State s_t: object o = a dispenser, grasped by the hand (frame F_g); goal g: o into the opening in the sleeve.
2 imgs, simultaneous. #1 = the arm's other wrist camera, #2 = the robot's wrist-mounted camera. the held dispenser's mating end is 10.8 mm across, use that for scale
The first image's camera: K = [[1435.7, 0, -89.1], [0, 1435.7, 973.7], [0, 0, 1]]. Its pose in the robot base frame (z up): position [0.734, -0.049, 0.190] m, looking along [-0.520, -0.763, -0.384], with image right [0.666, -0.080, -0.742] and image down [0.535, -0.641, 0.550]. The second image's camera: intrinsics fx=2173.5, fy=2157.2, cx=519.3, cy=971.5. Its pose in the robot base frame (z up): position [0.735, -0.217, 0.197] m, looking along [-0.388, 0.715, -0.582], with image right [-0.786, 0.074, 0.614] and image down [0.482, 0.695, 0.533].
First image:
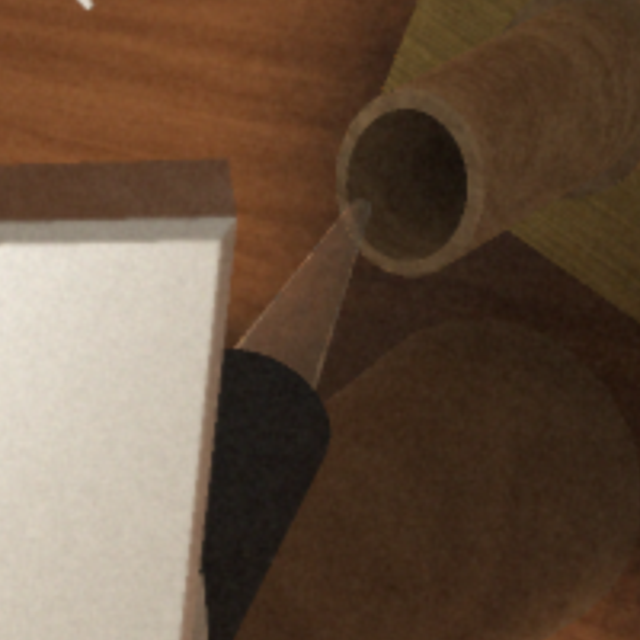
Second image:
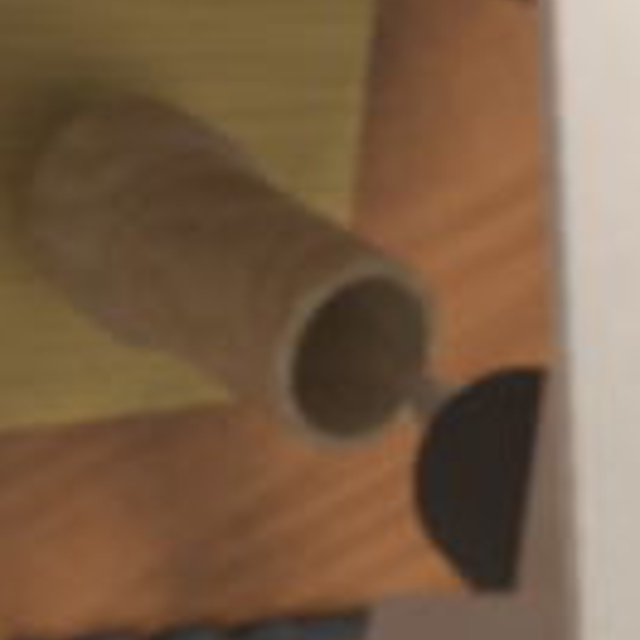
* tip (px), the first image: (360, 207)
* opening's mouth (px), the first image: (404, 187)
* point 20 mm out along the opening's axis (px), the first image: (285, 253)
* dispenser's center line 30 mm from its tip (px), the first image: (253, 408)
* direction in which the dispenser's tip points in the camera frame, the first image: [0.45, -0.83, 0.31]
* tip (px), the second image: (410, 382)
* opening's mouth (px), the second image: (360, 358)
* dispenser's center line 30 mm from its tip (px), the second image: (511, 471)
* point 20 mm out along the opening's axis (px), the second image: (495, 445)
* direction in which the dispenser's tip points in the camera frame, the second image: [-0.30, -0.46, 0.84]
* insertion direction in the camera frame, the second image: [-0.61, -0.53, 0.58]
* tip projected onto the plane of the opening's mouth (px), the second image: (367, 355)
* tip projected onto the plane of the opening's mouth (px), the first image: (399, 186)
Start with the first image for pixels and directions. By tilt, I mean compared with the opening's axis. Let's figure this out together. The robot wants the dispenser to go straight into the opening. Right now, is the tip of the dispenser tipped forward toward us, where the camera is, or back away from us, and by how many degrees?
Back away from us, 6 degrees.
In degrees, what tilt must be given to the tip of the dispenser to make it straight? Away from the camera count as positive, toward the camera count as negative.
-6°
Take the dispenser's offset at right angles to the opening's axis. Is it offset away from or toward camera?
Away
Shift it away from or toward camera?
Toward
